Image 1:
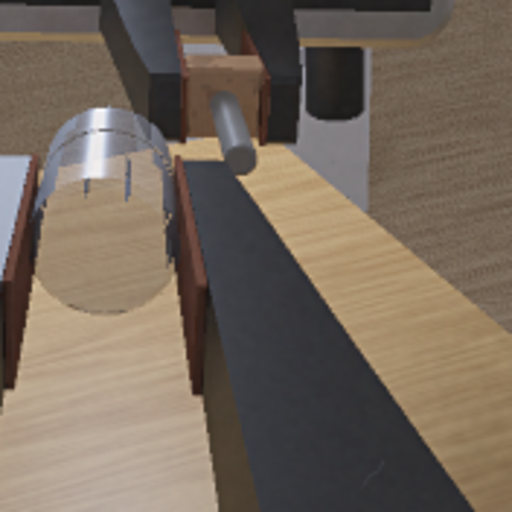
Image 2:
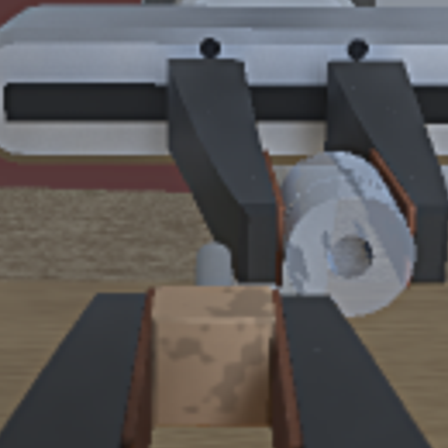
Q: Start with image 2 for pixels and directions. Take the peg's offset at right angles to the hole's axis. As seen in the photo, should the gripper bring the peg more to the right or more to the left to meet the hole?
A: It should bring it more to the right.
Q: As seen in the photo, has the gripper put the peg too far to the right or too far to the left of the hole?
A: It has put it too far to the left.
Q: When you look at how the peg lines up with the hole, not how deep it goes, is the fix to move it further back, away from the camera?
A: Yes
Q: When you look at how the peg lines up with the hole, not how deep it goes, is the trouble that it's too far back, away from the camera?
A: No
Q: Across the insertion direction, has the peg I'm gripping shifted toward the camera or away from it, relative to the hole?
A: It has shifted toward the camera.
